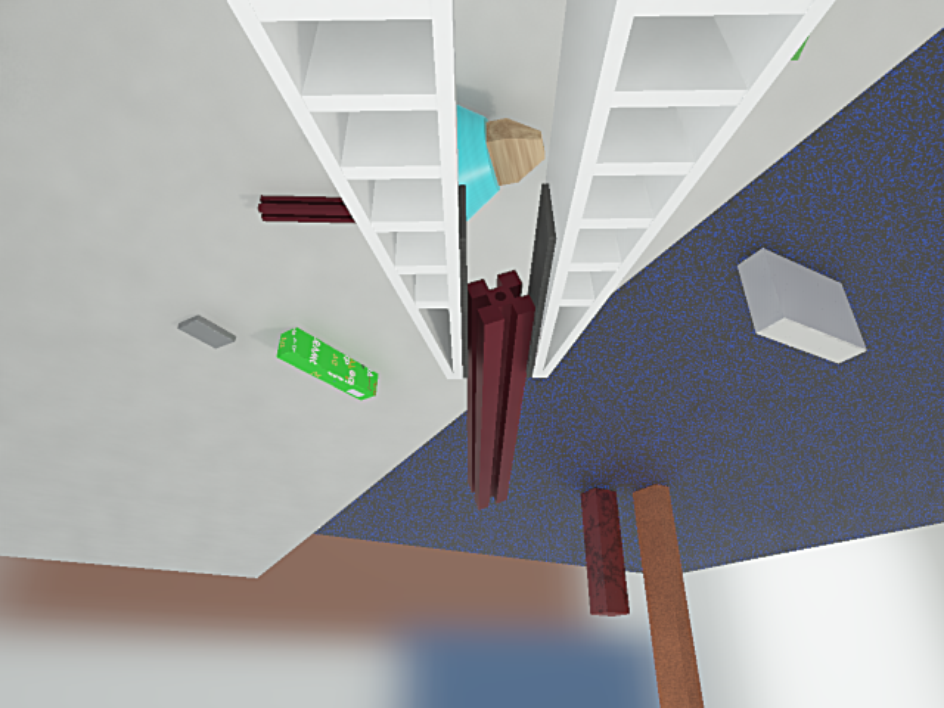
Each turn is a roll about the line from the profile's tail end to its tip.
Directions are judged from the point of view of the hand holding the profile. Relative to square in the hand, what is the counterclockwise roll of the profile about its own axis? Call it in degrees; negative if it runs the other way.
19.3
